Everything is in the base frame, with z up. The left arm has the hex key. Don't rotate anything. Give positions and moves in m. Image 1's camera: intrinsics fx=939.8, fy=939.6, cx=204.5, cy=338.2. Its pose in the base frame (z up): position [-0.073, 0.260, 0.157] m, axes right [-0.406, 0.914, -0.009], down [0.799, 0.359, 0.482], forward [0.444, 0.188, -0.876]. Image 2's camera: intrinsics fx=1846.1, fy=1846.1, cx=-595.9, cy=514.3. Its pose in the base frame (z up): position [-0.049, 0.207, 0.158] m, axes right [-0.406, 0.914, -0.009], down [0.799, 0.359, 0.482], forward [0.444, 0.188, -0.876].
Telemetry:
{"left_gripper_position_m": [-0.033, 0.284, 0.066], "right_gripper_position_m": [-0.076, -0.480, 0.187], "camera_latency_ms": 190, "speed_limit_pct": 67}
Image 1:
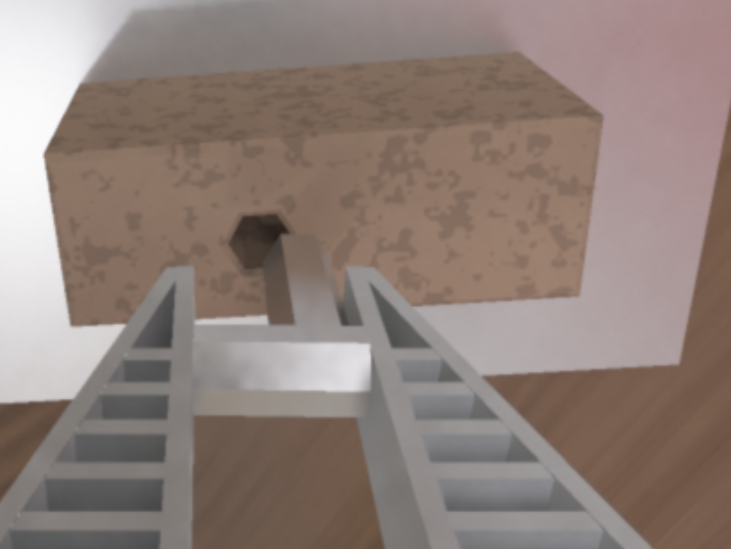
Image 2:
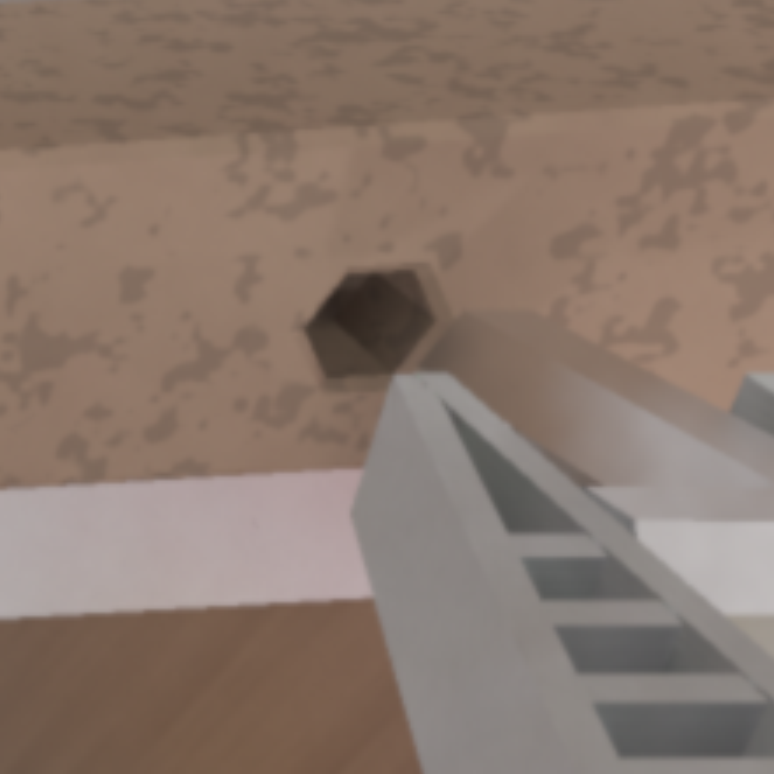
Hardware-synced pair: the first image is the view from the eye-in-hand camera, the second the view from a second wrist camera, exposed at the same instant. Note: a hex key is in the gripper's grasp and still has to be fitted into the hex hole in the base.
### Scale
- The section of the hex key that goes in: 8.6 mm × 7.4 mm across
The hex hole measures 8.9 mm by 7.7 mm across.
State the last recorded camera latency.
190 ms

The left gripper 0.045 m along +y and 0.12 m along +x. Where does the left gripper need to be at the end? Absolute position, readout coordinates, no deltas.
[0.087, 0.329, 0.066]

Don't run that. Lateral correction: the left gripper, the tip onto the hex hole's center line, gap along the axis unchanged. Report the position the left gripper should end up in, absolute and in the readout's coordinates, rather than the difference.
[-0.031, 0.280, 0.066]
